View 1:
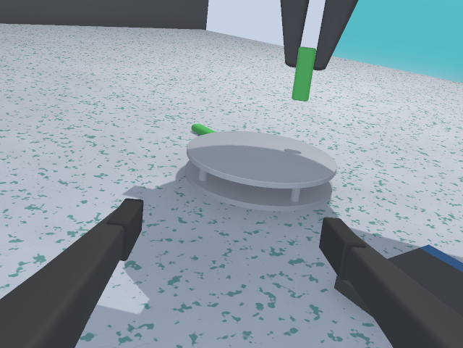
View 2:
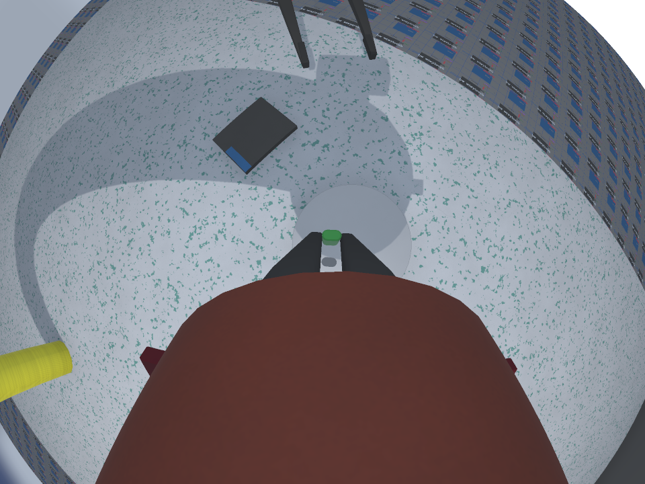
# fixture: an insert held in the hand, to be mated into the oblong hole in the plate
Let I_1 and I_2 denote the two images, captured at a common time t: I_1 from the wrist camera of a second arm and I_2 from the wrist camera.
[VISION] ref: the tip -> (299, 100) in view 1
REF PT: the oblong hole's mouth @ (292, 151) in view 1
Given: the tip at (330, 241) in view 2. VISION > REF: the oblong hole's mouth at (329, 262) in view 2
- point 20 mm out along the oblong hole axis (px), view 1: (297, 124)
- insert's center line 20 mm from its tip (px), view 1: (304, 69)
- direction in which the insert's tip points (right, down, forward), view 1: [-0.10, 0.93, 0.36]
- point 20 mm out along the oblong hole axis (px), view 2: (329, 261)
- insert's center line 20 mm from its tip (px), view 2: (331, 237)
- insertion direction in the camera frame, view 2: [0.02, 0.10, 1.00]
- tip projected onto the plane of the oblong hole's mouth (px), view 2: (329, 245)
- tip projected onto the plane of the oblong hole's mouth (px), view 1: (290, 157)
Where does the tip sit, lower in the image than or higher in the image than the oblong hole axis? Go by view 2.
higher
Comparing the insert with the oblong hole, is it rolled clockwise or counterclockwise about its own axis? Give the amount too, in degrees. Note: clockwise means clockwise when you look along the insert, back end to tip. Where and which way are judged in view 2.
3° counterclockwise
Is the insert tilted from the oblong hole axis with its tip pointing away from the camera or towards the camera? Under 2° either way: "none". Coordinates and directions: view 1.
none
